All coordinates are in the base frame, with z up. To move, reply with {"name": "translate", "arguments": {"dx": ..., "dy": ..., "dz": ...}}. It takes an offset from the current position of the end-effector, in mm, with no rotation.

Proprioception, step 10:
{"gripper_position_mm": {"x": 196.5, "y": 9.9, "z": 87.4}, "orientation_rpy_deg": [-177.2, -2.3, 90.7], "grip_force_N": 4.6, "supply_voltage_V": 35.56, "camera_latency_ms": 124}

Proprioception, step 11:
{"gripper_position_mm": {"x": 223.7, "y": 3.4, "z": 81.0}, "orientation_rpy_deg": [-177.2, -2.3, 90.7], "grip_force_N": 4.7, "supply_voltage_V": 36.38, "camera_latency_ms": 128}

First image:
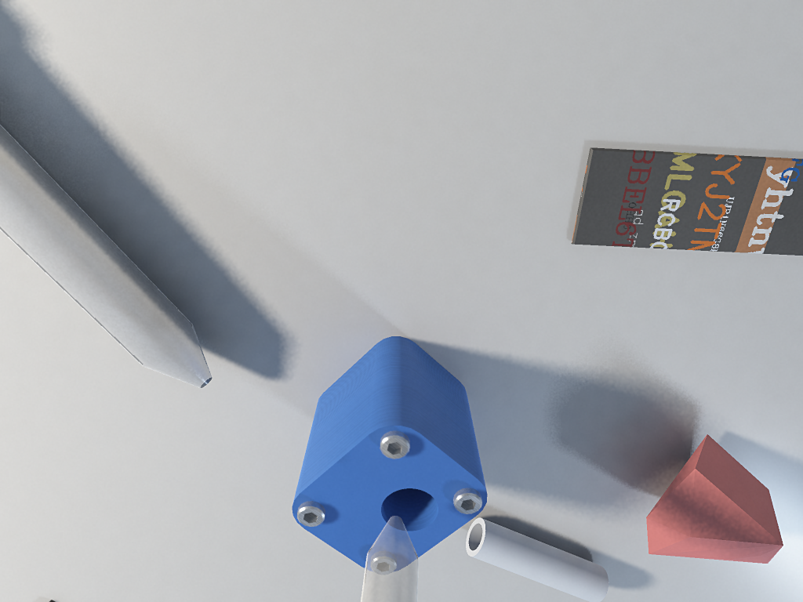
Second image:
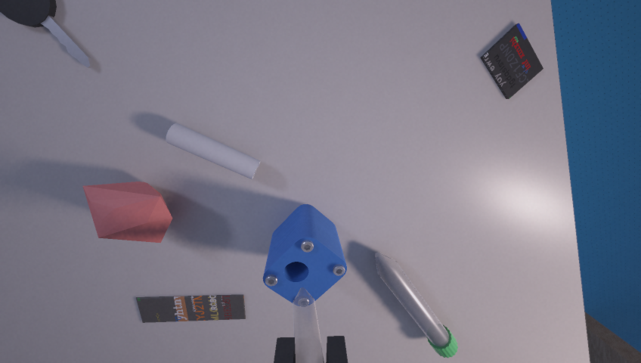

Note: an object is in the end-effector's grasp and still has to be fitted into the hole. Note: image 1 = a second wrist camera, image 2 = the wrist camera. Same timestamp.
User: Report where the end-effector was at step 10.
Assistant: {"x": 196.5, "y": 9.9, "z": 87.4}

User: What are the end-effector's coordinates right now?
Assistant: {"x": 223.7, "y": 3.4, "z": 81.0}
